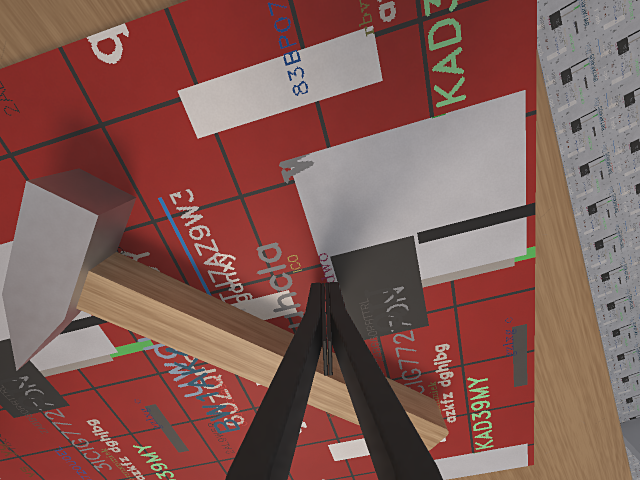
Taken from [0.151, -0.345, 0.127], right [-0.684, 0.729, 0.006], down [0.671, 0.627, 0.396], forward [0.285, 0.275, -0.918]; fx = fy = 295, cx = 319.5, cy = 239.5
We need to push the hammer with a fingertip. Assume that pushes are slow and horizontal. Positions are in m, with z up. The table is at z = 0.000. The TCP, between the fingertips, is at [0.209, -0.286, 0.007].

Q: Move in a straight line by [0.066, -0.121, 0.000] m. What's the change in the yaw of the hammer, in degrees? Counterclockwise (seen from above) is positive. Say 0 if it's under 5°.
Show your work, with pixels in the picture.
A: The push goes from [325, 297] to [18, 231].
In the picture, it goes mostly left.
The center of mass is at [97, 278]. Projected to the push's height, it's at [104, 272].
The push's line passes above the center of mass.
Pushing left, above the center of mass, turns it counterclockwise.
Answer: 37
